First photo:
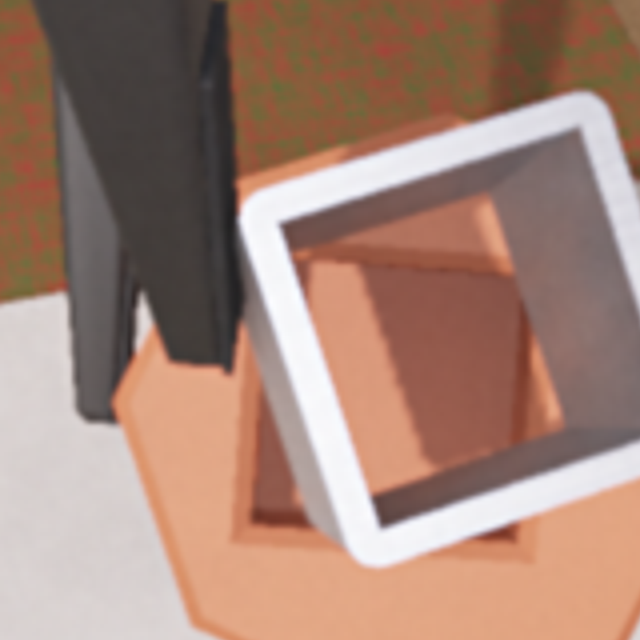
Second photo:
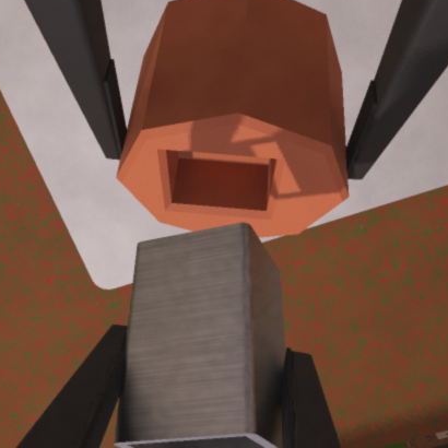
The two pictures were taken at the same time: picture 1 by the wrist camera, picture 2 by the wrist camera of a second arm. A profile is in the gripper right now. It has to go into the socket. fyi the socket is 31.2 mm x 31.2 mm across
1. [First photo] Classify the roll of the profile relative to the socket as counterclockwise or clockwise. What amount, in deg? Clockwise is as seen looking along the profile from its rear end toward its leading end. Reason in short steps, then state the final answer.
Across its leading end, its midline runs from (362, 207) to (456, 490)
Matched to the socket, that would run from (419, 200) to (399, 497)
So it's rolled about 22° counterclockwise
Answer: Counterclockwise, 22°
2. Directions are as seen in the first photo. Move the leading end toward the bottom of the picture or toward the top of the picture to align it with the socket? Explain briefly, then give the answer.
Leading end at (409, 349), socket at (395, 401)
Gap along the axis ≈ 26.3 mm
Pushed straight in, it lands at (399, 342)
Its miss has a component of 59.4 px toward the top of the picture
Scale that way ≈ 8.73 px/mm
Offset = 59.4 / 8.73 = 6.8 mm
Answer: Down
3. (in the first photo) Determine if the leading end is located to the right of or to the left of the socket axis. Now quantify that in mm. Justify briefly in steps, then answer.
Leading end at (409, 349), socket at (395, 401)
Gap along the axis ≈ 26.3 mm
Pushed straight in, it lands at (399, 342)
Its miss has a component of 4.6 px right
Scale that way ≈ 8.74 px/mm
Offset = 4.6 / 8.74 = 0.5 mm
Answer: Right, 0.5 mm
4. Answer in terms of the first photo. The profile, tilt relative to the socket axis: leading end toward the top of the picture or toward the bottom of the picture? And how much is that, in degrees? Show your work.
Leading end at (409, 349)
30 mm back along its center line: (452, 335)
If it were straight, that would be at (425, 359)
The difference has a component of 23.6 px toward the top of the picture
At about 11.72 px/mm, that's 23.6 / 11.72 = 2.0 mm
Its rear end leans asin(2.0 / 30) = 4° that way, so its leading end points toward the bottom of the picture
Answer: Down, 4°
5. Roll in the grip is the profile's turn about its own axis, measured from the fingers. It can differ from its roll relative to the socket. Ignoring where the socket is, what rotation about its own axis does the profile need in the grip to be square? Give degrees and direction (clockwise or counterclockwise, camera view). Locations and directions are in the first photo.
23° clockwise
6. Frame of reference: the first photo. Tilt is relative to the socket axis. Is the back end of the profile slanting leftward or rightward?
It slants rightward.
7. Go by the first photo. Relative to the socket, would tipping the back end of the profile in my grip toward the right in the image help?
No
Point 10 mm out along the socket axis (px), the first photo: (398, 406)
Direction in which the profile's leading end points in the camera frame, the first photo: [-0.16, 0.01, 0.99]
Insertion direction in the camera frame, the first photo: [-0.08, -0.06, 1.00]
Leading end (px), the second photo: (211, 259)
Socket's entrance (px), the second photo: (219, 187)
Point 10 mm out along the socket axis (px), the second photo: (216, 217)
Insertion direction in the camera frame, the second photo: [0.08, -0.84, 0.54]
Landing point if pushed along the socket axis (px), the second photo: (220, 175)
